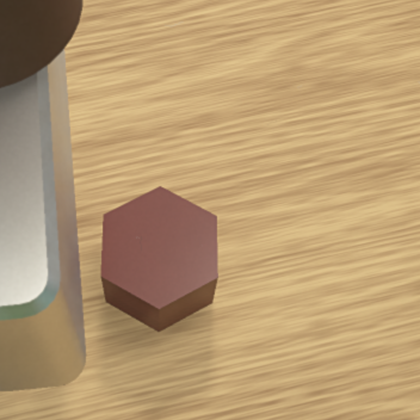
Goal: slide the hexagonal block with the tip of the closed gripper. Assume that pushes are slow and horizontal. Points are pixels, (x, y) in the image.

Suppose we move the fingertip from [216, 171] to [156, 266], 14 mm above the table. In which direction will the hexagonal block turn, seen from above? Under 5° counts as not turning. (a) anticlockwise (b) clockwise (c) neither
c
